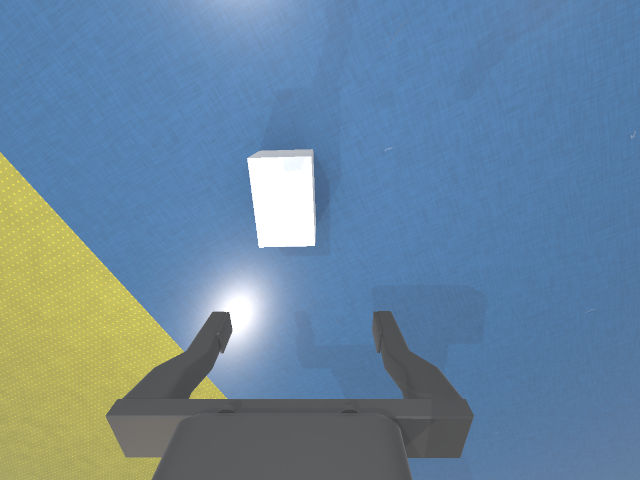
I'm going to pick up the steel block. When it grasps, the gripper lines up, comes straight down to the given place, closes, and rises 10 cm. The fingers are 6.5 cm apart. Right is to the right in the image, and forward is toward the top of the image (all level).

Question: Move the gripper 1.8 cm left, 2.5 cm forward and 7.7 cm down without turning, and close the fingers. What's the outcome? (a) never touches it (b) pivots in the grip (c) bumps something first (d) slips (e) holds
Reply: e

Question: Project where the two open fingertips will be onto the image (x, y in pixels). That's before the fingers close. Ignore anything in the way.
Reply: (234, 214) and (330, 213)

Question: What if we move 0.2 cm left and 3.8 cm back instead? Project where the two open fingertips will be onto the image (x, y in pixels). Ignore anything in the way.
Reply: (237, 379) and (363, 379)

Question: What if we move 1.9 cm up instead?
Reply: (216, 354) and (380, 353)
